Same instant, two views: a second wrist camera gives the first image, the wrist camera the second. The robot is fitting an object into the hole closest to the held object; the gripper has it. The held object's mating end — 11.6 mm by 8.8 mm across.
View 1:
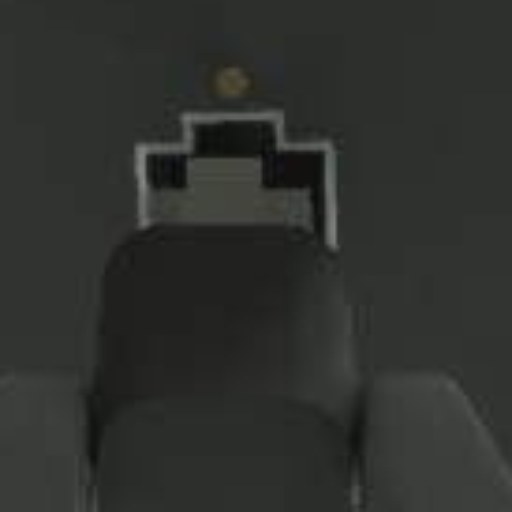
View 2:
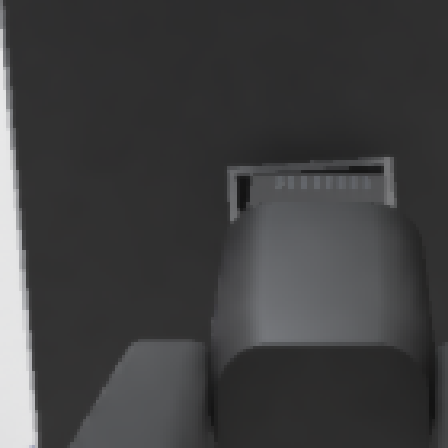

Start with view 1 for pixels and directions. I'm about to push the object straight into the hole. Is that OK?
Not yet. Tilt the object's rear end 5° left and 2° farther from the camera, pivoting on its tip. Twist it 2° counterclockwise, as seen from its rear end. Move the object 1 mm closer to the camera. Then guide it straight in.
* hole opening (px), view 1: (236, 202)
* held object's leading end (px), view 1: (224, 235)
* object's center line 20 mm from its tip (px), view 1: (224, 338)
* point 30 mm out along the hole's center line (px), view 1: (194, 367)
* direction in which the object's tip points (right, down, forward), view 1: [0.00, -0.29, 0.96]
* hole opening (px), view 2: (312, 212)
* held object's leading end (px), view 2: (322, 212)
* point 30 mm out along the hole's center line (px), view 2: (346, 333)
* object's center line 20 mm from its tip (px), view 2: (322, 296)
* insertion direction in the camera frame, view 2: [-0.09, -0.27, 0.96]
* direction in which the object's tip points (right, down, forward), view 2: [0.00, -0.29, 0.96]
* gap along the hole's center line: 4 mm
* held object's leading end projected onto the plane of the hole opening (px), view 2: (318, 199)
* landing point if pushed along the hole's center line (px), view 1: (228, 217)
